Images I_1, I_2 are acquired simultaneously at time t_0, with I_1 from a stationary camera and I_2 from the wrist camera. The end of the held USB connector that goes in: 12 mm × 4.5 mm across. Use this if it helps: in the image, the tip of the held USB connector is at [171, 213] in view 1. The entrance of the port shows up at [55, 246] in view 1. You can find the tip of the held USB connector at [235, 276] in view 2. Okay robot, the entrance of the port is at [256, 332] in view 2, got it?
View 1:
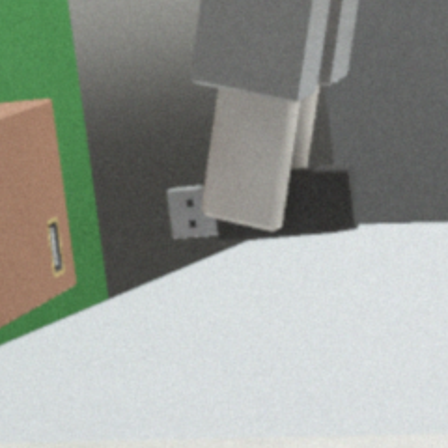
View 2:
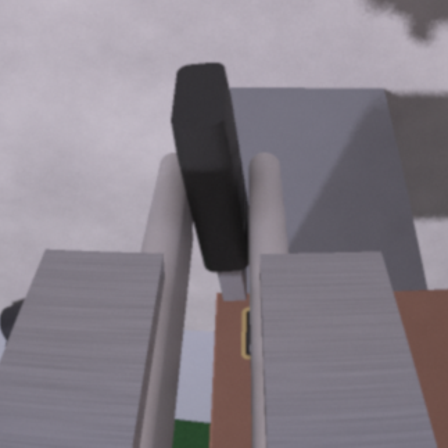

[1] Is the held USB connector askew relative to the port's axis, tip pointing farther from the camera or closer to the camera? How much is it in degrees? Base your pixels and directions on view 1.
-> Closer, 6.4°
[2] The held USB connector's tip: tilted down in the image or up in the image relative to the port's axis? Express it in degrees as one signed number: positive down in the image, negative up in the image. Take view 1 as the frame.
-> 1.2
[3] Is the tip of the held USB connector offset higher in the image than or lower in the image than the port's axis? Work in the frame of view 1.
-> Higher
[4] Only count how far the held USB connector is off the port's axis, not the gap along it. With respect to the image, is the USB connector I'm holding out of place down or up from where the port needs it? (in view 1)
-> up
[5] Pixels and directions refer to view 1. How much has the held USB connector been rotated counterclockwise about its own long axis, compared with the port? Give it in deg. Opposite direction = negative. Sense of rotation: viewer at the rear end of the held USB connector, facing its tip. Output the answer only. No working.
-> 0.8
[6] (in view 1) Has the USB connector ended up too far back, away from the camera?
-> Yes
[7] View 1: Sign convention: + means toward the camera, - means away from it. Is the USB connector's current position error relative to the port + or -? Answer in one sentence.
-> The error is -.
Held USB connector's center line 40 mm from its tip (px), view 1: [328, 199]
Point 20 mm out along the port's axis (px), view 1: [128, 242]
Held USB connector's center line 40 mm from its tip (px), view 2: [205, 124]
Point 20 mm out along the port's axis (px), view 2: [258, 284]
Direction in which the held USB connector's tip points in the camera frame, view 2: [0.11, 0.79, 0.60]
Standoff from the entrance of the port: 30.4 mm
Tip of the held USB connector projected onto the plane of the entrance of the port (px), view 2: [236, 353]
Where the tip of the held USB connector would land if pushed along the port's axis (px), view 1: [60, 221]
